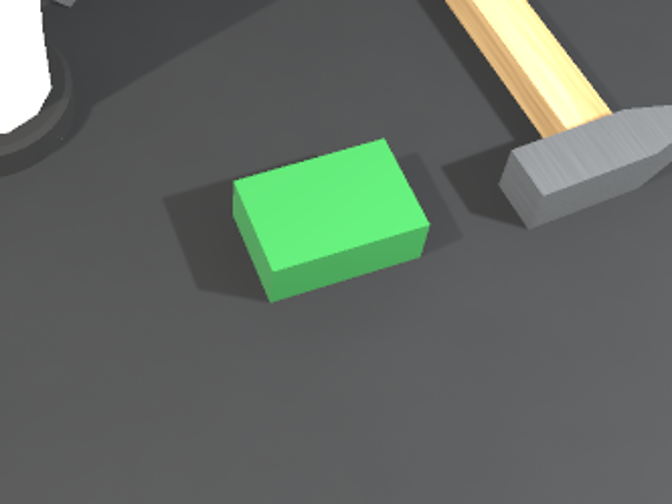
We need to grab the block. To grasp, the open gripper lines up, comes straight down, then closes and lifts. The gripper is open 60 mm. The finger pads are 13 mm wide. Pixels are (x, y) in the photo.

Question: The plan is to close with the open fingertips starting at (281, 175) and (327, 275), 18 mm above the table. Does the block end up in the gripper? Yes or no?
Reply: Yes
